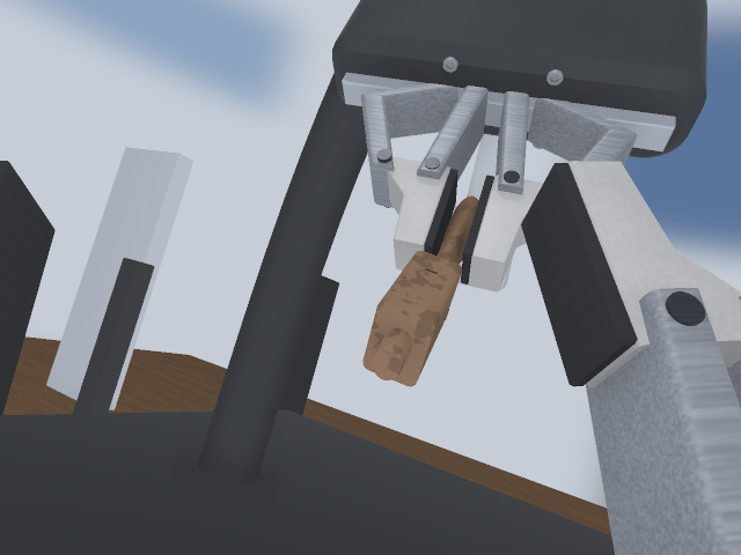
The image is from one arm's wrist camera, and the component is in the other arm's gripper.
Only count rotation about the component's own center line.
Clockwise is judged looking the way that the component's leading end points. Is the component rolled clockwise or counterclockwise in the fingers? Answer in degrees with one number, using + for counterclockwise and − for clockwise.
8
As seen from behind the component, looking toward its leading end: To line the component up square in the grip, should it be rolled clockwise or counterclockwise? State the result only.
Clockwise
